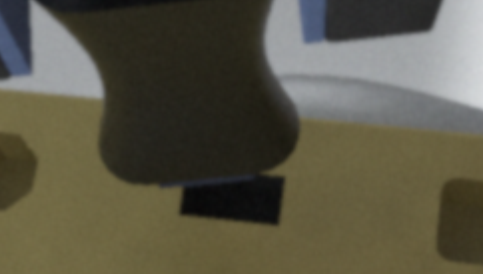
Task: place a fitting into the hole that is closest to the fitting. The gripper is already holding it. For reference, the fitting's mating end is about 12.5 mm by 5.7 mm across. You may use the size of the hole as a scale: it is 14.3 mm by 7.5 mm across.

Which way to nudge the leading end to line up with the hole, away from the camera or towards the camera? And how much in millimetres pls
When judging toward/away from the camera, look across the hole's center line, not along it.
1.2 mm towards
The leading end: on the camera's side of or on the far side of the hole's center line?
Far side
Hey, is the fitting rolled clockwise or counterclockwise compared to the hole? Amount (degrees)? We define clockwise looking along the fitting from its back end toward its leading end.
13° counterclockwise
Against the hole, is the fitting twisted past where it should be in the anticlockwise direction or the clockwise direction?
anticlockwise
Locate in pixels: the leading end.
(205, 164)
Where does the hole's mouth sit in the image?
(232, 195)
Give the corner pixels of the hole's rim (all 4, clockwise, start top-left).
(185, 165), (285, 176), (279, 226), (178, 215)
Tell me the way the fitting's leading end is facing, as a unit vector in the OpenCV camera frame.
[0.11, 0.28, 0.95]
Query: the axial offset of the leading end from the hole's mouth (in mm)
10.9
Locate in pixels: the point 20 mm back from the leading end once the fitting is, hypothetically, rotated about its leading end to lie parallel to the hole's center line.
(191, 104)
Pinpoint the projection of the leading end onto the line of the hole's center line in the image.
(227, 169)
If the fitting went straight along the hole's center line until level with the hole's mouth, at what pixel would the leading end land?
(211, 191)
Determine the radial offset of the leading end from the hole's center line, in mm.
3.0
